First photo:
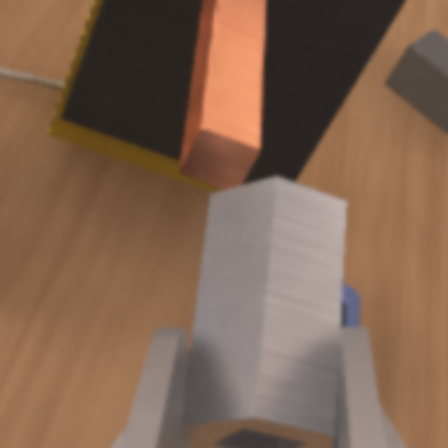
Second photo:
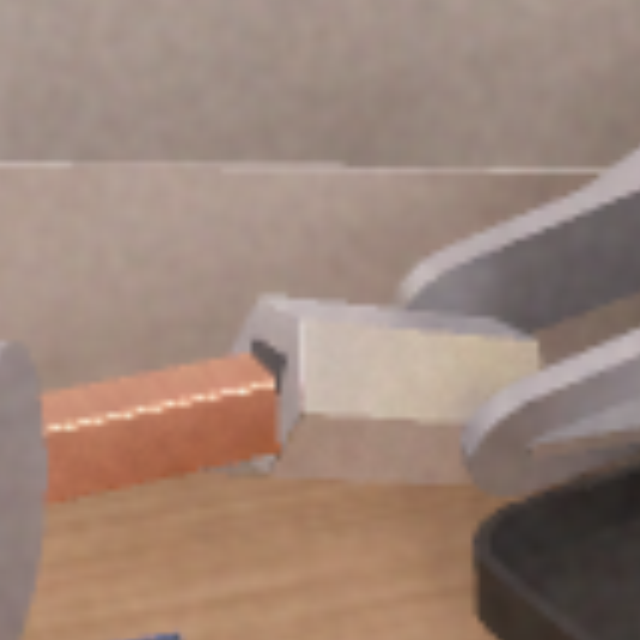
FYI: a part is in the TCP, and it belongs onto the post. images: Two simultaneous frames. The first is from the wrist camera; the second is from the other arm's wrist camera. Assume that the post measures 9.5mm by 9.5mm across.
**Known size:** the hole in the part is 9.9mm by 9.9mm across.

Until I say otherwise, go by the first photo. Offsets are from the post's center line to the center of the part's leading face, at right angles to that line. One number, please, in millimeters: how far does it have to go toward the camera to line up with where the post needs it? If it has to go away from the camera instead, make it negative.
+7.0 mm
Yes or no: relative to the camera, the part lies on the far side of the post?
Yes
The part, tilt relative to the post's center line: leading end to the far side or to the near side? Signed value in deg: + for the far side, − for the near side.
-18
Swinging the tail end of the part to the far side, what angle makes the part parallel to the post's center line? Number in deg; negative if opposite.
-18
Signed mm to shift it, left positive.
9.5 mm
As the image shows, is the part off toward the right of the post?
Yes
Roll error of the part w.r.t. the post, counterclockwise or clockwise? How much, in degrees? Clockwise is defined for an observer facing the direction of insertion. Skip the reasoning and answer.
clockwise, 5°
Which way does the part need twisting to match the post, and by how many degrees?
Counterclockwise, 5°
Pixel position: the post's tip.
(219, 161)
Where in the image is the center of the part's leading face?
(279, 215)
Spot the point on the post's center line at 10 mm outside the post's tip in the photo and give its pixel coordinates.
(215, 206)
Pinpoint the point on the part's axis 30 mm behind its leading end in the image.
(262, 404)
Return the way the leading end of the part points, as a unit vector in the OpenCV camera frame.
[0.07, -0.89, 0.45]
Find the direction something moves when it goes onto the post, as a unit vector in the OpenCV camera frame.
[0.00, -0.71, 0.71]
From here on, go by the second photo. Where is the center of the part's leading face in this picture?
(262, 384)
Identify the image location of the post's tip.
(264, 402)
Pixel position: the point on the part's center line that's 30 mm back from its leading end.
(464, 399)
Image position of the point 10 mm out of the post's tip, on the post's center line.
(343, 385)
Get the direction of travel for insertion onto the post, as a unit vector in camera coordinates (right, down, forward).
[-0.90, 0.16, -0.40]
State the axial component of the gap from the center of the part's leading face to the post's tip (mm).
3.6 mm
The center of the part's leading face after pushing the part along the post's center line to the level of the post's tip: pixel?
(234, 389)
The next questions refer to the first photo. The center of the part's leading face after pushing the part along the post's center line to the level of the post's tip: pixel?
(280, 200)
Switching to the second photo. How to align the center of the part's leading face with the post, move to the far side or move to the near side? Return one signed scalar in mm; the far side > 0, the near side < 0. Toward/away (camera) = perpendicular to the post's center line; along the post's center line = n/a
-11.6
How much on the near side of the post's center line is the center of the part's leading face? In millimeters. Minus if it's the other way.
-11.6
